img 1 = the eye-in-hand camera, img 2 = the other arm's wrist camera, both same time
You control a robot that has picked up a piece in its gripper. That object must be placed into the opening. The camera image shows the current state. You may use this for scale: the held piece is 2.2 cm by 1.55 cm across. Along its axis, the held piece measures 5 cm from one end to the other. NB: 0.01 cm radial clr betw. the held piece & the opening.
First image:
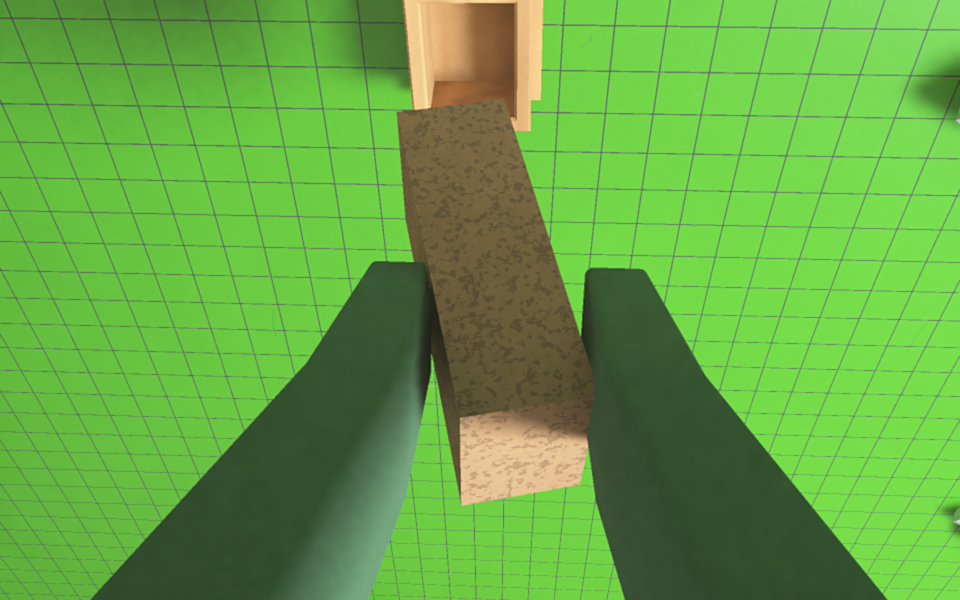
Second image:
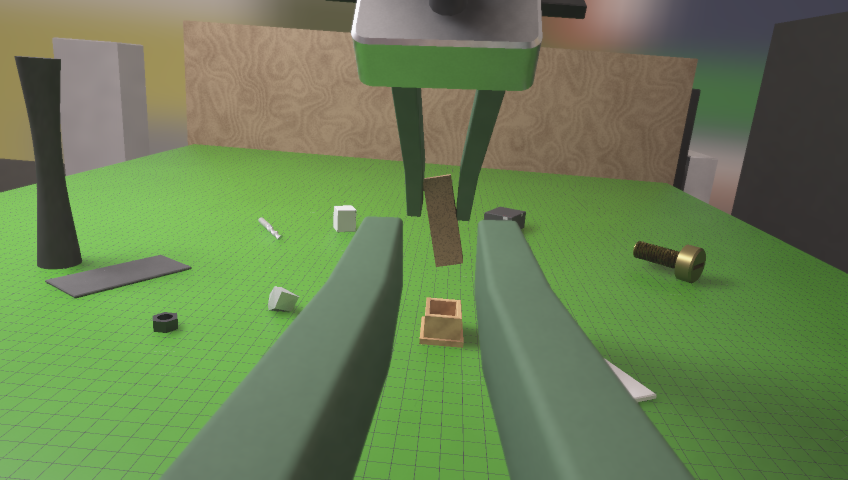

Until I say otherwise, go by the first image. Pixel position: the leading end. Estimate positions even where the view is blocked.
(451, 162)
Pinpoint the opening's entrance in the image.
(469, 64)
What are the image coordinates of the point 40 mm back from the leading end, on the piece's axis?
(507, 383)
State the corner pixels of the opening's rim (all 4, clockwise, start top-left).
(419, 4), (514, 4), (514, 119), (428, 118)
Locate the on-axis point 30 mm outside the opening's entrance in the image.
(459, 168)
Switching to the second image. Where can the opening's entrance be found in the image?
(443, 307)
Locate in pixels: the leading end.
(449, 261)
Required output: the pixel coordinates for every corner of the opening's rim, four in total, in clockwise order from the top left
(431, 299), (456, 301), (457, 315), (430, 313)
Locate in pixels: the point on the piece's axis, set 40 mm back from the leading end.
(439, 193)
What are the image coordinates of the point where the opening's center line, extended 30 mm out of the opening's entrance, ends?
(448, 259)
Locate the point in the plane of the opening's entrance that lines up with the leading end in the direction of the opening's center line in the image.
(445, 307)
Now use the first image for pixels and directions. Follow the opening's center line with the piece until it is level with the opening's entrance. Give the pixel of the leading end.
(462, 63)
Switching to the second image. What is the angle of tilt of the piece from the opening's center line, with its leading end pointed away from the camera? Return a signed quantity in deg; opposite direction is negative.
-8
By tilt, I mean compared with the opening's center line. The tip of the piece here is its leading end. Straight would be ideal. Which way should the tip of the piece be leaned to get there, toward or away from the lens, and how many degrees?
Away from the lens, 8°
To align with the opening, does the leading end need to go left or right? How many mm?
left, 1.2 mm
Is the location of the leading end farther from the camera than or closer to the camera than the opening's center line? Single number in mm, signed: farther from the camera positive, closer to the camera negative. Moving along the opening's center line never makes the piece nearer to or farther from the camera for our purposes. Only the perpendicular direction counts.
-0.2
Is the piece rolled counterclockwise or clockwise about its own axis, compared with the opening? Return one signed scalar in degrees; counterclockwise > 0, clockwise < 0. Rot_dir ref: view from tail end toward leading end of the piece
-2
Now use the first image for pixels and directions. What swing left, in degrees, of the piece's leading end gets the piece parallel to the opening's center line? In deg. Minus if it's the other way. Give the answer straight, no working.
-14
